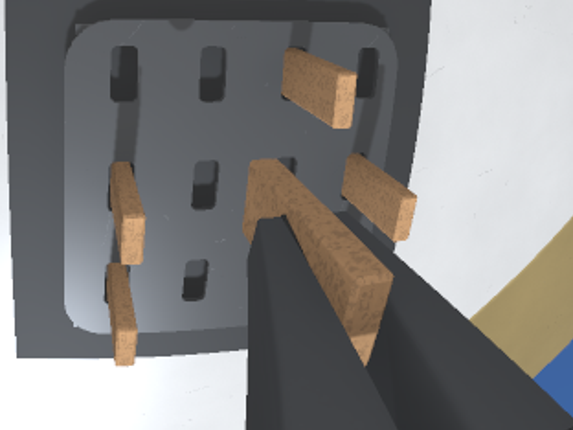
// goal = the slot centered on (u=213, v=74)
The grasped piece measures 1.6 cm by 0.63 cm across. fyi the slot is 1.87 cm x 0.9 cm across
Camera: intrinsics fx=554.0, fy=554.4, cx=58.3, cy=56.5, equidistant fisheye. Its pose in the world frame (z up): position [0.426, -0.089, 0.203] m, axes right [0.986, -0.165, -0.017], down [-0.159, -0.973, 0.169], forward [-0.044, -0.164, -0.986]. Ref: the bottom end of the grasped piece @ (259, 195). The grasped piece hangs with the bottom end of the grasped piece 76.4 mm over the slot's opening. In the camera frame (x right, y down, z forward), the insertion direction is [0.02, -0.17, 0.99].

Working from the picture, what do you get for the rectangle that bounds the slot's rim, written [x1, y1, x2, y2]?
[198, 46, 227, 102]

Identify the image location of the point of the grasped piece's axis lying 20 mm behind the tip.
(295, 241)

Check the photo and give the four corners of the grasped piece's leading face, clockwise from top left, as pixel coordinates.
(252, 162), (274, 161), (265, 226), (244, 228)

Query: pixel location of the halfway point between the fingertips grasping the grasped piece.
(296, 233)

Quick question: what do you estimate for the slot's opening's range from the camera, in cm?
18.4 cm

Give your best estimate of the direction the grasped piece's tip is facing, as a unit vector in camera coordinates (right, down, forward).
[0.02, -0.16, 0.99]

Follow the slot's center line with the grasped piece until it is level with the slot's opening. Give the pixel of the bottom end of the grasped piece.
(184, 101)

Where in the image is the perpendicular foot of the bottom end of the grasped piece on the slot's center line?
(307, 151)

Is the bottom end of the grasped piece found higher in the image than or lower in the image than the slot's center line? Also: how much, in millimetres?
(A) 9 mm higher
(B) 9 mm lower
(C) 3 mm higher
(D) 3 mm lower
B

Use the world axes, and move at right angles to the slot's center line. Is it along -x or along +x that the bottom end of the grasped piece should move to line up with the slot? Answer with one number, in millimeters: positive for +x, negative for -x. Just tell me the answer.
11

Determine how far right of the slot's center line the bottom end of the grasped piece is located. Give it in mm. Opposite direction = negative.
-9

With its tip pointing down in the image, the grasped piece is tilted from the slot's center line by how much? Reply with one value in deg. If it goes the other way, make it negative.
0

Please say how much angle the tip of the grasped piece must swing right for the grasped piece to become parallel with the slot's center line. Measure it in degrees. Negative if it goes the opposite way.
0

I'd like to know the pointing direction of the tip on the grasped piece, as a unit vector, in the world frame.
[0.00, 0.00, -1.00]

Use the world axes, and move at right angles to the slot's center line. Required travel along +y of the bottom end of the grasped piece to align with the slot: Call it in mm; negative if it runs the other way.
7

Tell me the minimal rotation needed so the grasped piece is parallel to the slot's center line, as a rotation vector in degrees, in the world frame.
[0, 0, 0]
